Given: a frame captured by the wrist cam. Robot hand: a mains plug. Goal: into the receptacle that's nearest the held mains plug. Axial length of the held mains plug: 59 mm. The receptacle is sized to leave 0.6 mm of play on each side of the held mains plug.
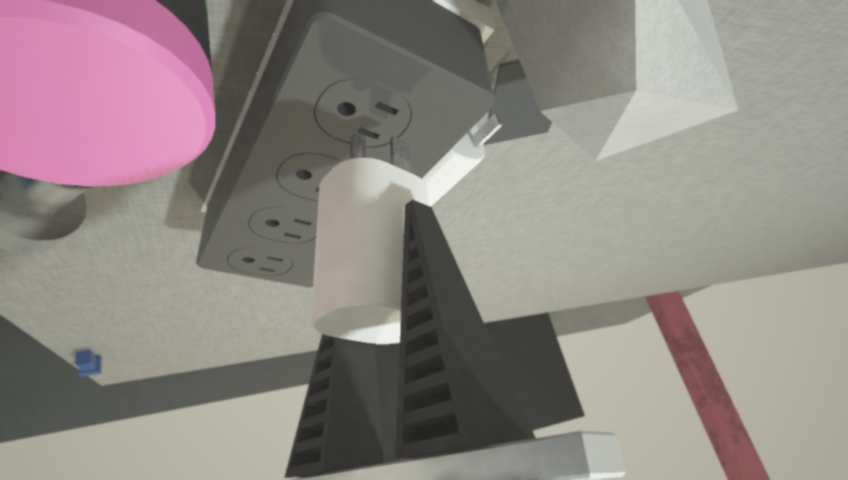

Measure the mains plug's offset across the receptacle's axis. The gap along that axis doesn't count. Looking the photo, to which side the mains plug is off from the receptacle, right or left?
Right
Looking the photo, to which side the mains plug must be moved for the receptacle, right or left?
Left
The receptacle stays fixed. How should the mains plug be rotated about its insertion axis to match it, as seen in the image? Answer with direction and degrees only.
counterclockwise 6 degrees
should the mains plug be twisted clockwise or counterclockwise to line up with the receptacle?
counterclockwise
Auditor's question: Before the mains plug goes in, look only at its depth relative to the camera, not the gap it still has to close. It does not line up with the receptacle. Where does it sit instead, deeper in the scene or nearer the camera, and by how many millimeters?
Deeper in the scene, 1.6 mm
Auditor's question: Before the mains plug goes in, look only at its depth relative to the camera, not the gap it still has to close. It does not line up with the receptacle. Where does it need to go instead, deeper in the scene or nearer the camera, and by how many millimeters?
Nearer the camera, 1.6 mm
